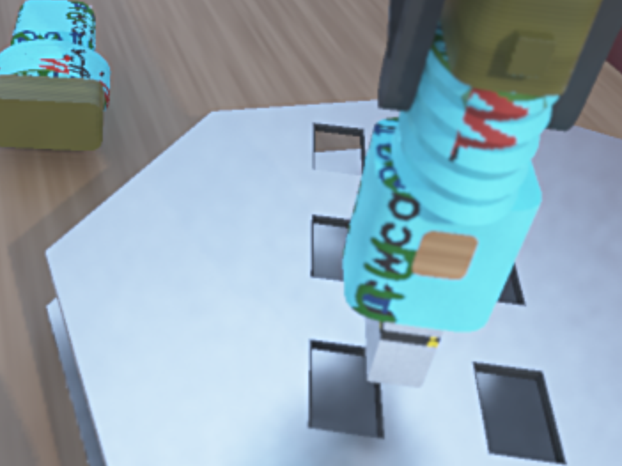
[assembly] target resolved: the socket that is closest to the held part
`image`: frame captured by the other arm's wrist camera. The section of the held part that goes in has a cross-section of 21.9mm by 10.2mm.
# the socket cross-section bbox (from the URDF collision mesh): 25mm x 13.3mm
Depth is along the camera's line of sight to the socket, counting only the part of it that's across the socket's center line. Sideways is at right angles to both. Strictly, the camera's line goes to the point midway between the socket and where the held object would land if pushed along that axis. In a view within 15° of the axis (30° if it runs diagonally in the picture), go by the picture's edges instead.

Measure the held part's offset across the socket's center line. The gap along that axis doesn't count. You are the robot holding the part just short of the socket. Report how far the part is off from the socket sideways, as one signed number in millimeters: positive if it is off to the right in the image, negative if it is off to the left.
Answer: +6.2 mm

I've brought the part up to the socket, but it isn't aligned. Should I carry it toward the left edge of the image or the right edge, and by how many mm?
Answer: The left edge, 6.2 mm

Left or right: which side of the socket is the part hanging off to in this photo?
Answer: right

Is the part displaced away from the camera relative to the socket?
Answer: Yes

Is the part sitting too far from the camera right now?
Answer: Yes
